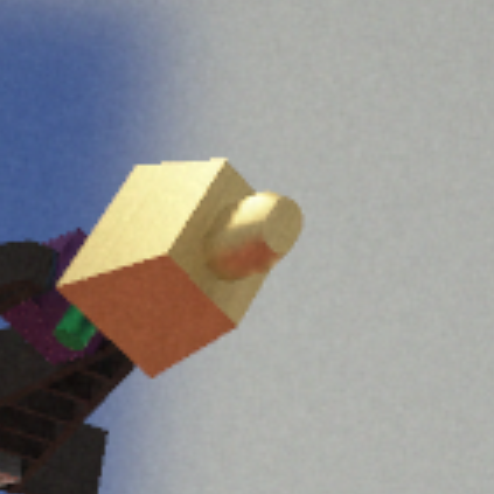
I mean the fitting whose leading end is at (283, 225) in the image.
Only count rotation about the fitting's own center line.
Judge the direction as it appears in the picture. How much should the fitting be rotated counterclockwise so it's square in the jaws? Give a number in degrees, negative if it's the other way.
+22.5
